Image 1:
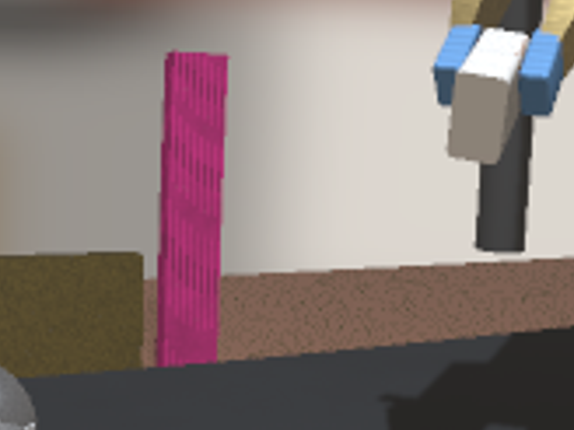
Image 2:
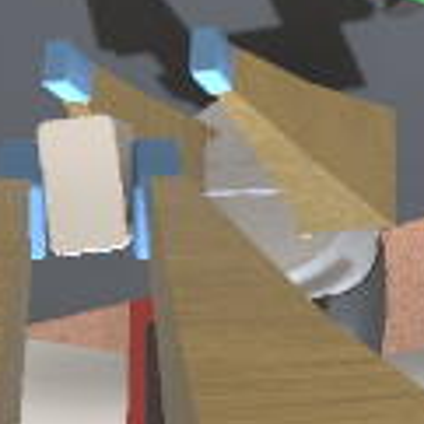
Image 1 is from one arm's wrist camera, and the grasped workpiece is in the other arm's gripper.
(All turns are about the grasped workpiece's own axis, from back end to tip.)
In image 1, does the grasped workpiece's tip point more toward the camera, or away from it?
Toward
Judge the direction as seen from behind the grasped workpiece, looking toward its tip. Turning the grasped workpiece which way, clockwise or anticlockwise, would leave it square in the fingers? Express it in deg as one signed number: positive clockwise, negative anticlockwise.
6.5
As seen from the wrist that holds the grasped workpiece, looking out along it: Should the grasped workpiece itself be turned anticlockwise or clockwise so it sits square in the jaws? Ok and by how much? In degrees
Clockwise, 6.5°
